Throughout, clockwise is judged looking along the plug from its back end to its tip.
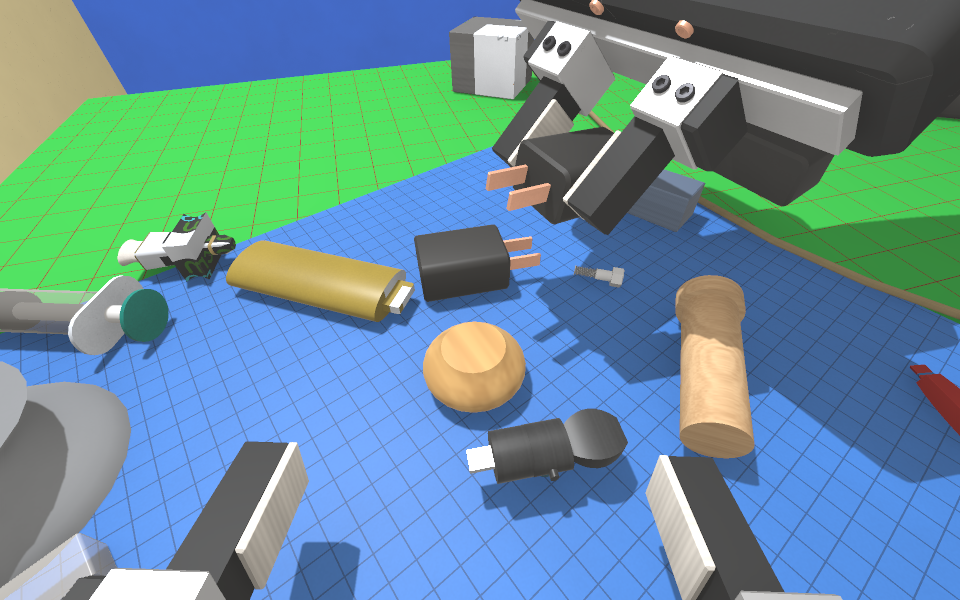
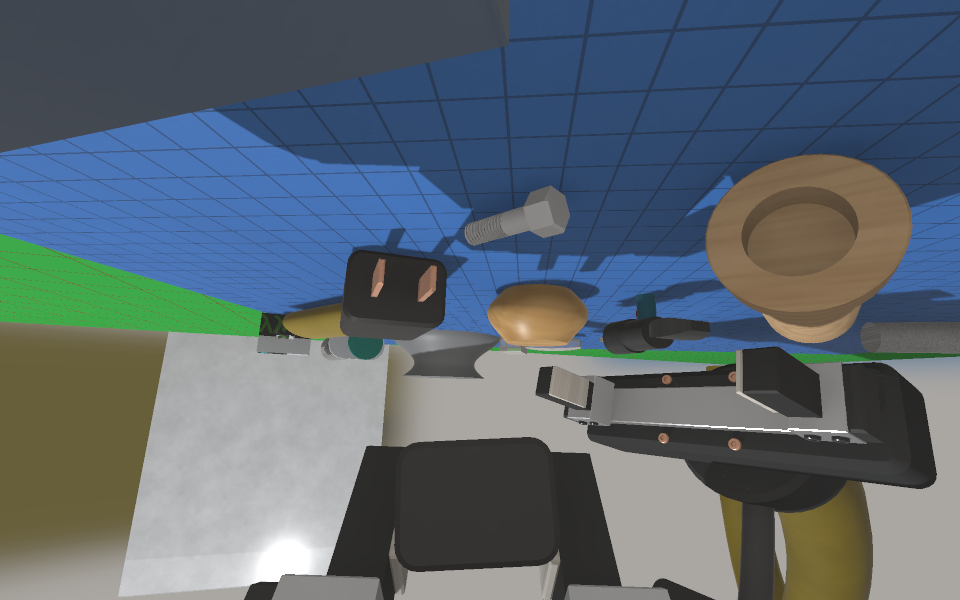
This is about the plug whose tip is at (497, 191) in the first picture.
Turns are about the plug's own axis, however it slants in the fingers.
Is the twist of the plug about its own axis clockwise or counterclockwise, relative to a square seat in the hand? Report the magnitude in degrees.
counterclockwise, 4°
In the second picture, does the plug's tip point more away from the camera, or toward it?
away
